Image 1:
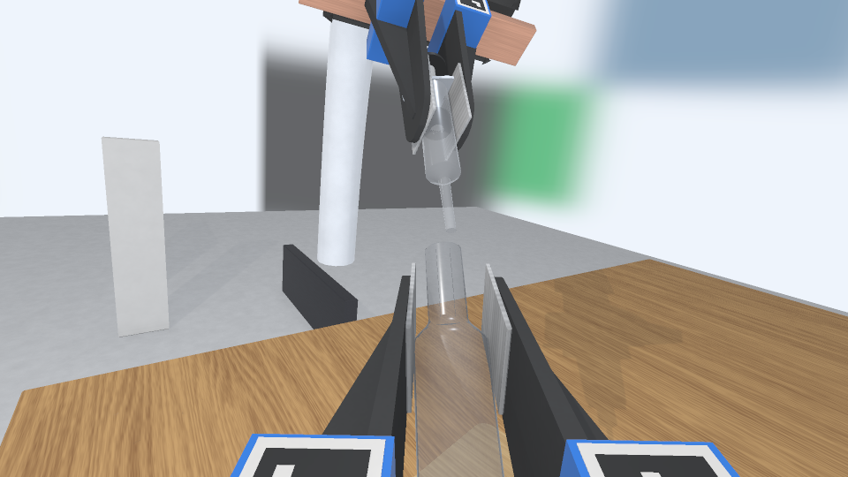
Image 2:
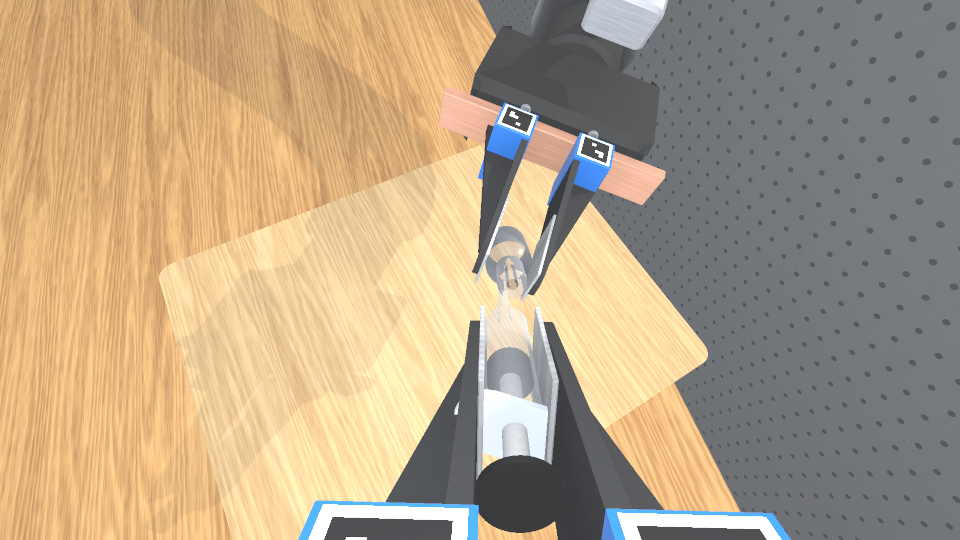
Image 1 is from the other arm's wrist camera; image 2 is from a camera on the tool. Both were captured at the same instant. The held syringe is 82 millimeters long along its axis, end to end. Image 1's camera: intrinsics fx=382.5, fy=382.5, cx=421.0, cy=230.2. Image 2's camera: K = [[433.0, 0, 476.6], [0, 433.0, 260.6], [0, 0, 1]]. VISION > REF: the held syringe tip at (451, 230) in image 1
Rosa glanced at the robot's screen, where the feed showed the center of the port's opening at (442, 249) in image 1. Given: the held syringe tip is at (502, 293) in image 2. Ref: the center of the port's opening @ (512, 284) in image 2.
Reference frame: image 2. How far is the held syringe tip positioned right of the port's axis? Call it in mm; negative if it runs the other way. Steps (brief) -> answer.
Leading end at (502, 293), port at (512, 284)
Gap along the axis ≈ 7.2 mm
Pushed straight in, it lands at (502, 286)
Its miss has a component of 10.5 px left
Scale that way ≈ 2.83 px/mm
Offset = 10.5 / 2.83 = 3.7 mm
Answer: -3.7
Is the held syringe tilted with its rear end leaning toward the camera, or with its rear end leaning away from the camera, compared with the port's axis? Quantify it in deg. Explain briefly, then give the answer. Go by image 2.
If it were straight, the held syringe would be seen about 19° from end-on
It's seen about 23° from end-on
Its rear end leans 23 - 19 = 4° away from the camera, so its leading end points toward the camera
Answer: Away, 4°
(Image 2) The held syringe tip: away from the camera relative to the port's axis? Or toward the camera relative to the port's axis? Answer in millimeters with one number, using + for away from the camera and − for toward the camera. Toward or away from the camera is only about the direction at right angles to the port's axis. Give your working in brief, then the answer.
Image 2: leading end at (502, 293), port at (512, 284)
Image 1: leading end at (451, 230), port at (442, 249)
Let g be the gap along the axis, d the offset away from image 2's camera, and s the offset to the right in image 2
s ≈ -3.7 mm
In image 2 it looks 2.3 mm out along the axis: 0.31 g + 0.95 d + 0.04 s = 2.3
In image 1 it looks 5.6 mm out along the axis: 0.9 g - 0.36 d + 0.23 s = 5.6
Solving: g = 7.3 mm, d = 0.2 mm
Answer: +0.2
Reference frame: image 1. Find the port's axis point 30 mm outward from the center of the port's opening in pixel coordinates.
(436, 168)
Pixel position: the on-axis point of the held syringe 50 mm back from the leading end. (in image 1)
(435, 120)
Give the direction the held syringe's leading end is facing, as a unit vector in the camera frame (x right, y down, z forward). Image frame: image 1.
[0.07, 0.84, -0.54]
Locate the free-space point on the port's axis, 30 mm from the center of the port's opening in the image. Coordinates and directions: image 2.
(517, 316)
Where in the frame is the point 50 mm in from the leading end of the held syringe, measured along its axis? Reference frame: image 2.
(510, 379)
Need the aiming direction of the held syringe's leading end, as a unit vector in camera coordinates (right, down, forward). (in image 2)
[0.02, -0.33, 0.94]
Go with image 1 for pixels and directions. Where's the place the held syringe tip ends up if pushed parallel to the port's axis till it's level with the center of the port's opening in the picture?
(453, 251)
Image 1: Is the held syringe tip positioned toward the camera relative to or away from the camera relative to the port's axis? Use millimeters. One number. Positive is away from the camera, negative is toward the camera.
+2.3
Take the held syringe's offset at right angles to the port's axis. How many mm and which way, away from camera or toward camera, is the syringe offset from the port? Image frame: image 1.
2.3 mm away from the camera.
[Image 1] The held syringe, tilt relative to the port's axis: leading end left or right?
Right
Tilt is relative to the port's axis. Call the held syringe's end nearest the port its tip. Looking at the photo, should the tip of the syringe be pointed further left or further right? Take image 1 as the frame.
It should be pointed further left.
